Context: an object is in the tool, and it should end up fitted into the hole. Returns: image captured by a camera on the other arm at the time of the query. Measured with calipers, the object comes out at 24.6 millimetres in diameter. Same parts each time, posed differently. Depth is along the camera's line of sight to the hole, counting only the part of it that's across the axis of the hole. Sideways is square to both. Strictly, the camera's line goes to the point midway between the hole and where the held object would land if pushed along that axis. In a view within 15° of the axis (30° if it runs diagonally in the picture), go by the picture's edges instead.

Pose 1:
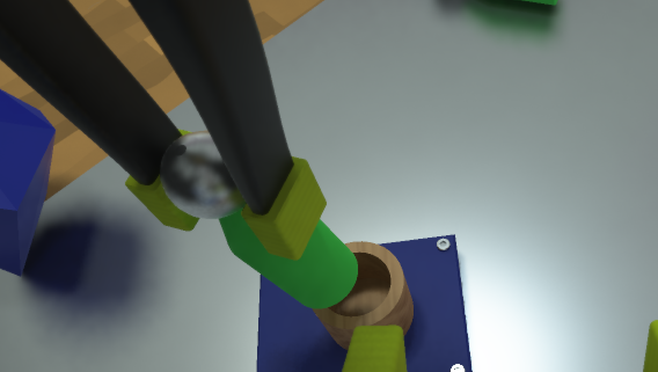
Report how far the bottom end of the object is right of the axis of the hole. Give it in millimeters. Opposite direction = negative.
-7.8
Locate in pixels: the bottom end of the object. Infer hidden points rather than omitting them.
(325, 276)

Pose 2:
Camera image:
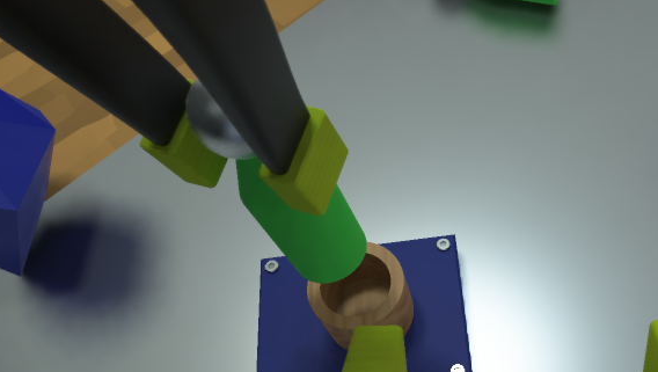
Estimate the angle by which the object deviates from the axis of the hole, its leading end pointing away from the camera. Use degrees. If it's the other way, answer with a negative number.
-5
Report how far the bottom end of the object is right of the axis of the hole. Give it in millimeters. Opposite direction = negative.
-2.3
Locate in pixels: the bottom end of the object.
(330, 251)

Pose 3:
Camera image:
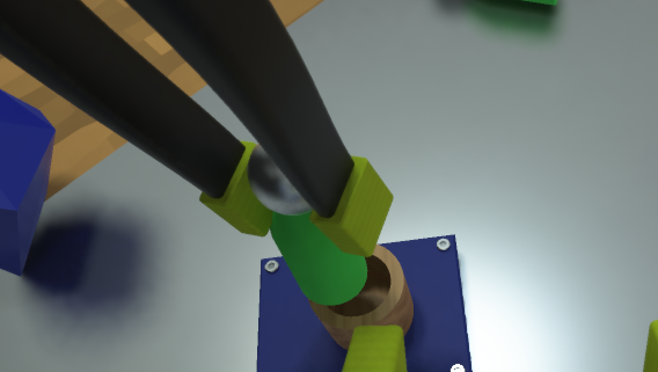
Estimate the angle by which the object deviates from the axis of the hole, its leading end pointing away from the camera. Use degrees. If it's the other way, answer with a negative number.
4
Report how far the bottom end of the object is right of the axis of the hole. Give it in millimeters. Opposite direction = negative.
-5.4
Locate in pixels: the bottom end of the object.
(333, 274)

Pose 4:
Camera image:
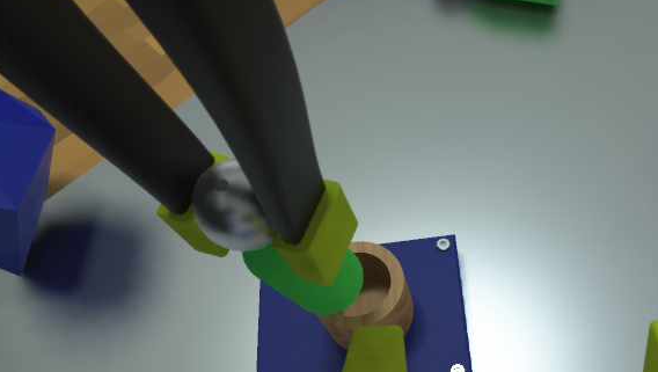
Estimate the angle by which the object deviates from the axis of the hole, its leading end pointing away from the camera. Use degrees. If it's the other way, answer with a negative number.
7
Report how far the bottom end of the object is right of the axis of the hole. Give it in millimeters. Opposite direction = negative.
-7.6
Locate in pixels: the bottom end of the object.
(327, 279)

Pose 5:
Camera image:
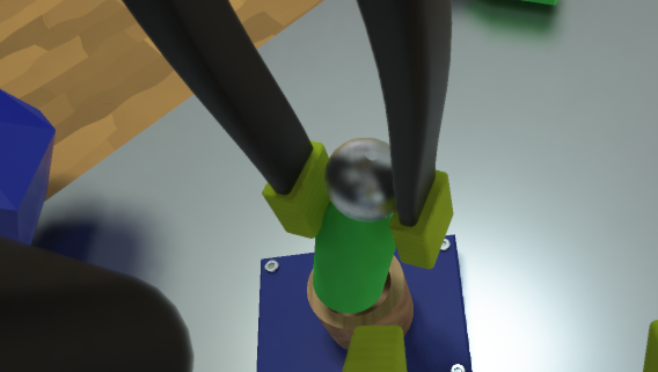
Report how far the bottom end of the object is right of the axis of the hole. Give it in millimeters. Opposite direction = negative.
-1.8
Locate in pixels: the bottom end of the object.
(348, 281)

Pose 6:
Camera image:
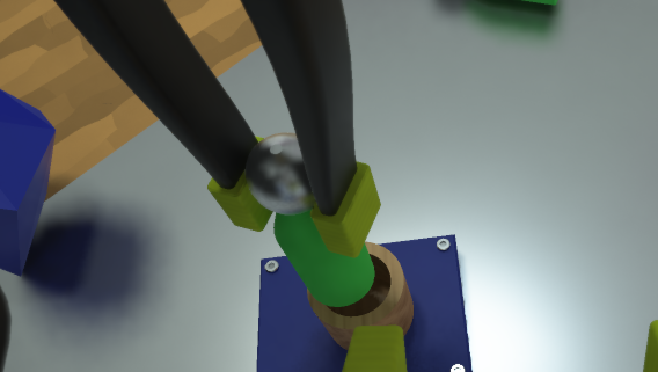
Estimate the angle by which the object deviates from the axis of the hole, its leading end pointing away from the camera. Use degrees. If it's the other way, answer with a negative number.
1
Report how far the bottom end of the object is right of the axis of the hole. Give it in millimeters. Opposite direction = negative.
-3.3
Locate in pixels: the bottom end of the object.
(341, 276)

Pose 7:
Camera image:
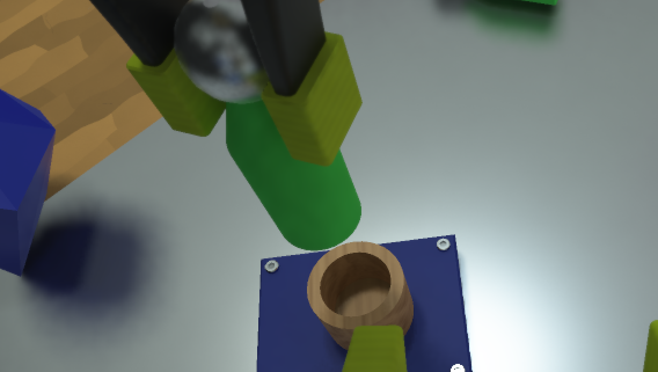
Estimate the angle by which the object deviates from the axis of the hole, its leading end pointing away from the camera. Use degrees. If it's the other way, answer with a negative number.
0
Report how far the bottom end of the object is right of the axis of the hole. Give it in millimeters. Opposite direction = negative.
0.0
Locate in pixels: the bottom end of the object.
(320, 215)

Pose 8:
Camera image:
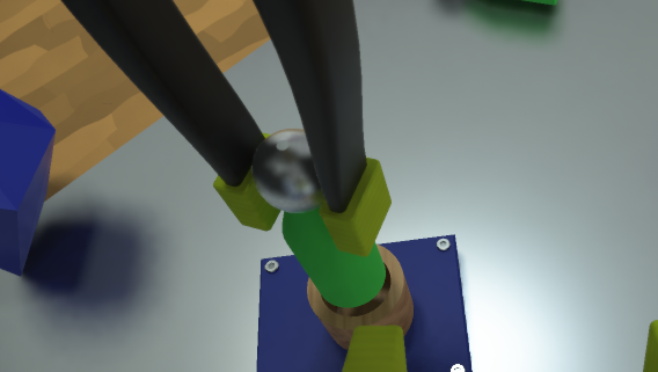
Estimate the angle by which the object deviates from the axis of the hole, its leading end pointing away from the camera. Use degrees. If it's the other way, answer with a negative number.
0
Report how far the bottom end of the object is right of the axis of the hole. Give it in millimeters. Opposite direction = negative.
-0.1
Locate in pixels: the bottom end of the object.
(351, 276)
